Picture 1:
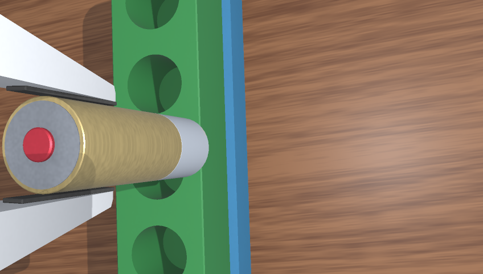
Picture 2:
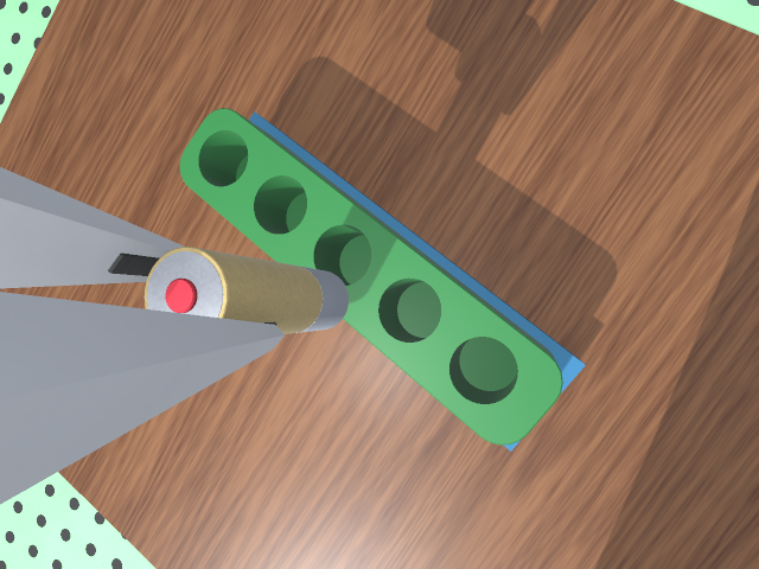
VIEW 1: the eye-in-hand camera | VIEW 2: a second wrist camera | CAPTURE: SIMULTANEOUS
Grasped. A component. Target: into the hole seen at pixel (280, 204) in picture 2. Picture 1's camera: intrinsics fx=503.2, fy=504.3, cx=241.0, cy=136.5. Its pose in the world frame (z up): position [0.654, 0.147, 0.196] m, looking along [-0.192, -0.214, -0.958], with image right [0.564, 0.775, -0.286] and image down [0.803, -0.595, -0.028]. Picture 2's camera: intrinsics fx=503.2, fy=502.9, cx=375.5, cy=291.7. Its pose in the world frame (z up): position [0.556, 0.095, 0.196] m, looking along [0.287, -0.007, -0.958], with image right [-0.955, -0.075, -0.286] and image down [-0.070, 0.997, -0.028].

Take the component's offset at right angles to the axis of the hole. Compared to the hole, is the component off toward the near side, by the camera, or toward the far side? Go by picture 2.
Toward the near side, 27 mm.
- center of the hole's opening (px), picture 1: (158, 255)
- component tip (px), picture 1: (181, 147)
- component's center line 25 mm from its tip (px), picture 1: (143, 146)
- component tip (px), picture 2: (321, 300)
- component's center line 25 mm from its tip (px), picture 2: (283, 299)
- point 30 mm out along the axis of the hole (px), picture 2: (230, 184)
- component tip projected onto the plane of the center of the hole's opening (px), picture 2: (332, 300)
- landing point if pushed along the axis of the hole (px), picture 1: (193, 147)
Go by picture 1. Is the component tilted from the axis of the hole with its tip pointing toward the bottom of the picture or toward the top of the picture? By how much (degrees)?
0.0°
